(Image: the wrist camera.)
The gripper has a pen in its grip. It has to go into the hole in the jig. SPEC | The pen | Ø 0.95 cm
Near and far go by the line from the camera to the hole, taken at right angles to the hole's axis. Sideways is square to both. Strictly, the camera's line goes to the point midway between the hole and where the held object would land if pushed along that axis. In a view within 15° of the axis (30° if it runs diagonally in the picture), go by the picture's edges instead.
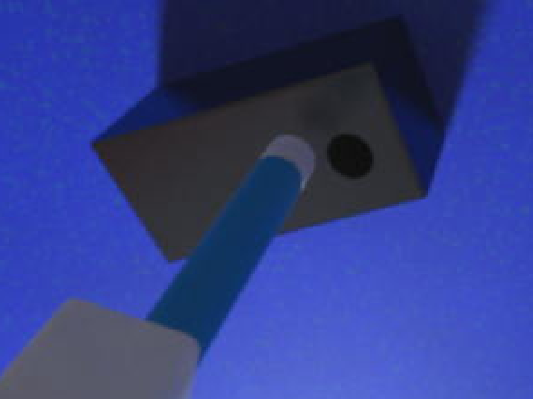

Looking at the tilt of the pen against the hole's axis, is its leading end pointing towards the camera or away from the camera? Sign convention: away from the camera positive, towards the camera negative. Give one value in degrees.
-0.6
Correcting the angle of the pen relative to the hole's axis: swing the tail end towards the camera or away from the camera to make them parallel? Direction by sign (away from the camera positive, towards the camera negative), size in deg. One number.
-0.6
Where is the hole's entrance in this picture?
(350, 156)
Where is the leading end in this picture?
(293, 155)
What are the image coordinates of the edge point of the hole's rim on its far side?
(339, 174)
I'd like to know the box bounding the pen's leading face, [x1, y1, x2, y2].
[275, 138, 311, 172]
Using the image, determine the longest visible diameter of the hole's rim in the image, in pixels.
50 px
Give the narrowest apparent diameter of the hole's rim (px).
42 px
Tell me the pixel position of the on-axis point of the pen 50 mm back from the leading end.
(211, 281)
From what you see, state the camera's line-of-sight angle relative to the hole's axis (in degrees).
26.8°
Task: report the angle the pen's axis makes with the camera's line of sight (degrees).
29.3°
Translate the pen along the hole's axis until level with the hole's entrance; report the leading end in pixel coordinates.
(306, 135)
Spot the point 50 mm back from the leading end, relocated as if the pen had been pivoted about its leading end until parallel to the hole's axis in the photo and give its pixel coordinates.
(211, 278)
